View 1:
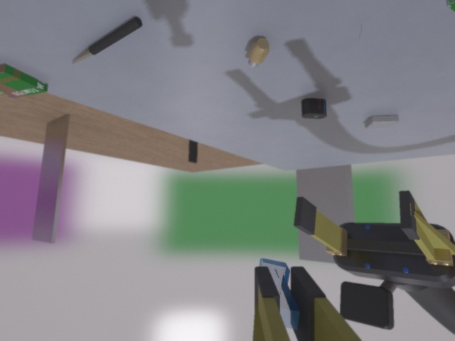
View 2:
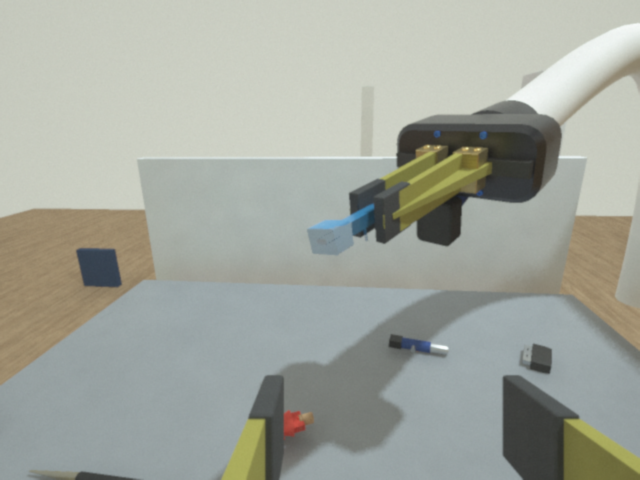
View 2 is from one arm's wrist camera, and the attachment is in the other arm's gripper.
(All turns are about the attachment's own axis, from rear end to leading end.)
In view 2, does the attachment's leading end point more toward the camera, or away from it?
toward
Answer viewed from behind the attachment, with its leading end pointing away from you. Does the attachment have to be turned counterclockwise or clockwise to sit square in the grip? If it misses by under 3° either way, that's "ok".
counterclockwise
